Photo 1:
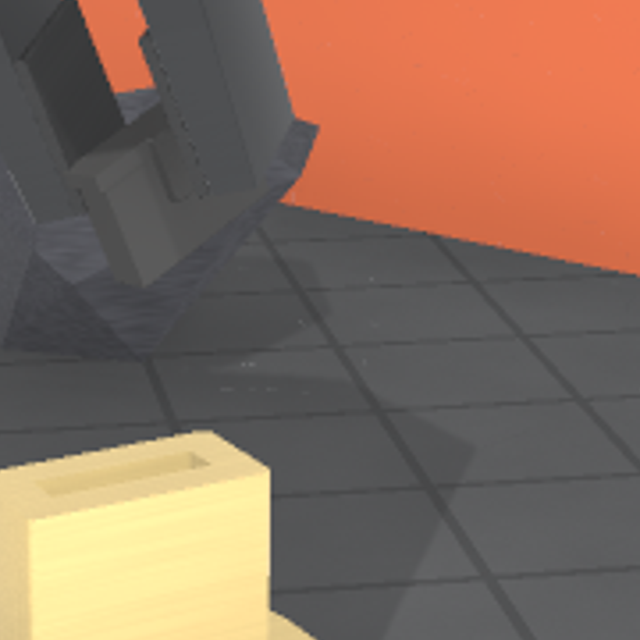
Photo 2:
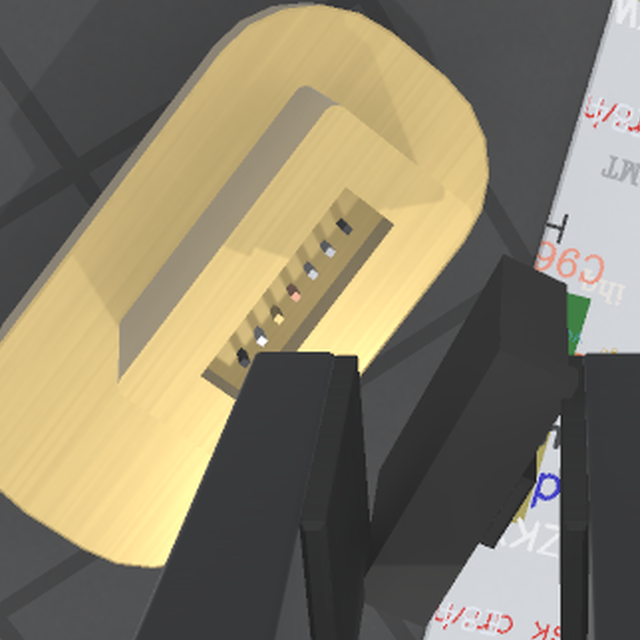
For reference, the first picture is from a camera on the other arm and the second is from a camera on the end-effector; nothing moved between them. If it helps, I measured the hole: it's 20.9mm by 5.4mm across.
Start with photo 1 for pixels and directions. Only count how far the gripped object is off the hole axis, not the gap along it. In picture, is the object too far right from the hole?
Yes
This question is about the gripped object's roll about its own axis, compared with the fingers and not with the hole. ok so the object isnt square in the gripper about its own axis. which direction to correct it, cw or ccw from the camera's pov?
ccw
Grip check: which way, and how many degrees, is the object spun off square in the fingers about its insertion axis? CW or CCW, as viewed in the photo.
CW 28°
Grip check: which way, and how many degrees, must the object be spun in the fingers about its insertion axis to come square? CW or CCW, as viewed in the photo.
CCW 28°
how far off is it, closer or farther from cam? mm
closer, 4.3 mm
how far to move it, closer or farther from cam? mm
farther, 4.3 mm
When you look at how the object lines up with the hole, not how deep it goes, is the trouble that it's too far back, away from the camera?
No
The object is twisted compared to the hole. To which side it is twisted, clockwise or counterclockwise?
Counterclockwise
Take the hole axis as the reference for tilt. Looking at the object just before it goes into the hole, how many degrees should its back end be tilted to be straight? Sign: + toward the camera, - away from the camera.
-11°
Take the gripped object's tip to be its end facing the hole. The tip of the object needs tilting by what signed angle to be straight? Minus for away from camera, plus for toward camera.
+11°
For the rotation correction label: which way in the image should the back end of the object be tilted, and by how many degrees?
Right, 19°
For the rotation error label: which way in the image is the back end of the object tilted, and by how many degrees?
Left, 19°
